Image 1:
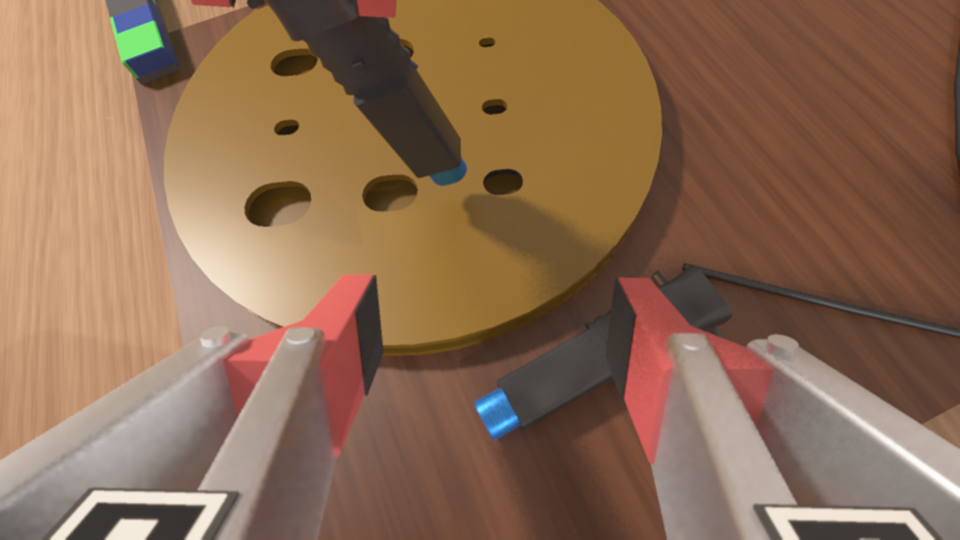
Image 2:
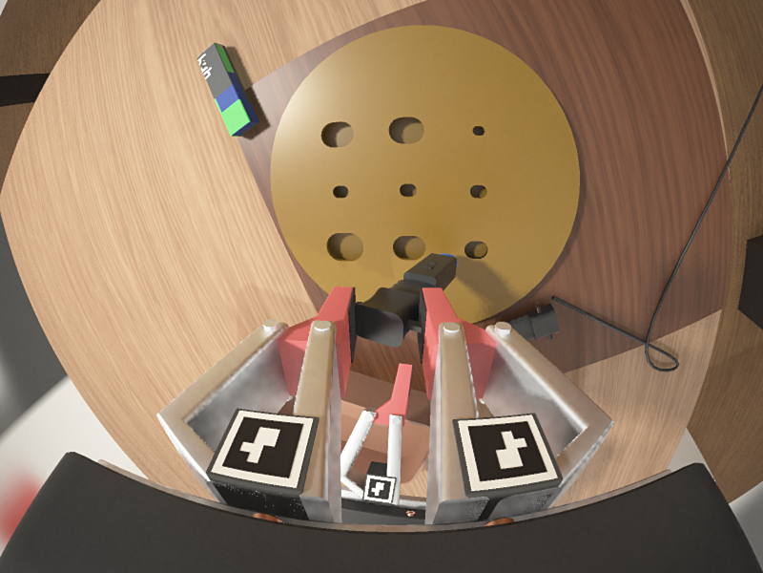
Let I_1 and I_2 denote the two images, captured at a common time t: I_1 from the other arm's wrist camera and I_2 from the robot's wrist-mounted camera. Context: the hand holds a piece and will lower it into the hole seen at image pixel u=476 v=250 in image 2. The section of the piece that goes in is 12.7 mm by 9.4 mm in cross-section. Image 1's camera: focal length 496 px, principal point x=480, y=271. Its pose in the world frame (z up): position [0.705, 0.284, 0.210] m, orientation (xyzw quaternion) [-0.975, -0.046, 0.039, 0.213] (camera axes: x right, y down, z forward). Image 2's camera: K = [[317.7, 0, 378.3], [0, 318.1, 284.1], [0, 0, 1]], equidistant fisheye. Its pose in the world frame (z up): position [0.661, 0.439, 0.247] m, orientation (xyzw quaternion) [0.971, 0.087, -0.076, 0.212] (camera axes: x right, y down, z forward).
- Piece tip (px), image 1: x=450, y=173
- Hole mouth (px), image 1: x=503, y=181
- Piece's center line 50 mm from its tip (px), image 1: x=366, y=60
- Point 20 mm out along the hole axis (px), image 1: x=502, y=145
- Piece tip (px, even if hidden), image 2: x=447, y=261
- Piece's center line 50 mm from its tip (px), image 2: x=413, y=292
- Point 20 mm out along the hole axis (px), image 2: x=479, y=260
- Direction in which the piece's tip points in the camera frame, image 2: [0.48, -0.34, 0.81]
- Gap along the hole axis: 12.6 mm
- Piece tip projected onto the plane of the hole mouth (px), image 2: x=447, y=254
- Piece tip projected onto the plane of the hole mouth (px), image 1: x=454, y=194
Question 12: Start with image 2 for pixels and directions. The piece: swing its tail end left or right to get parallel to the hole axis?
Right
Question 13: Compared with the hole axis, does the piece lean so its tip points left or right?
Right
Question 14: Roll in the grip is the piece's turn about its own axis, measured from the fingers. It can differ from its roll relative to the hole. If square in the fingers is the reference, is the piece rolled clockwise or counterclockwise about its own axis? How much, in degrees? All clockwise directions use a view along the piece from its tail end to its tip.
0 deg
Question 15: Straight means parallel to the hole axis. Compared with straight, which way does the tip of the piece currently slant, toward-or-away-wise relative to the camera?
Away from the camera
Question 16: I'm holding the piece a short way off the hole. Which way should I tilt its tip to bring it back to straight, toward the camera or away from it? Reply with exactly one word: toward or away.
toward
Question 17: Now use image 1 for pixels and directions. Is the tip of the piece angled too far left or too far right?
Too far right
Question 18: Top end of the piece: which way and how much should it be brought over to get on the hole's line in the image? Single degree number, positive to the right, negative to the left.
18°
